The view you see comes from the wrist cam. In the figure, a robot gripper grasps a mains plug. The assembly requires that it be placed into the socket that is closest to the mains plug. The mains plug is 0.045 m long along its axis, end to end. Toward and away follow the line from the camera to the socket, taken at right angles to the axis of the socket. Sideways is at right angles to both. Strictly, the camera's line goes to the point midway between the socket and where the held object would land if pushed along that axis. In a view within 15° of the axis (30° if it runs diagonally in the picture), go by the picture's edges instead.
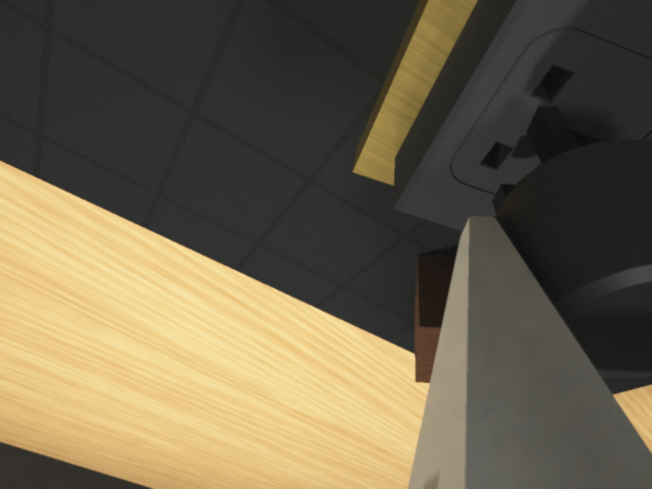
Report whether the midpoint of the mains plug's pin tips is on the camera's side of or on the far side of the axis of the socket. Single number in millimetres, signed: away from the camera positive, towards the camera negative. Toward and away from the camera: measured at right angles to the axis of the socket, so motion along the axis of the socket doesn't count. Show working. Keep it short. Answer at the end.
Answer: Tip at x=560, y=158, socket at x=555, y=135
Gap along the axis ≈ 13.1 mm
Pushed straight in, it lands at x=547, y=128
Its miss has a component of 9.0 px towards the camera
Scale that way ≈ 3.1 px/mm
Offset = 9.0 / 3.1 = 2.9 mm
So: -2.9
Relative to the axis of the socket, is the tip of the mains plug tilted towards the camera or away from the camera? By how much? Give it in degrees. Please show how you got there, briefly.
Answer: If it were straight, the mains plug would be seen about 40° from end-on
It's seen about 48° from end-on
Its rear end leans 48 - 40 = 8° away from the camera, so its tip points towards the camera
So: Towards, 8 degrees
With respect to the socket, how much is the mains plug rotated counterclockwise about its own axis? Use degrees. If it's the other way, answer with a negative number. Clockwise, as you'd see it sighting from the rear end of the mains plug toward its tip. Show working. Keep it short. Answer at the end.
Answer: Across its tip, its midline runs from x=511, y=158 to x=608, y=159
Matched to the socket, that would run from x=518, y=147 to x=600, y=169
So it's rolled about 15° counterclockwise
So: +15
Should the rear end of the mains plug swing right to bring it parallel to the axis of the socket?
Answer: No
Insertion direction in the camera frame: [0.14, -0.74, 0.66]
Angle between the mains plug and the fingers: 0 degrees
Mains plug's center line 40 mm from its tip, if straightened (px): x=618, y=298
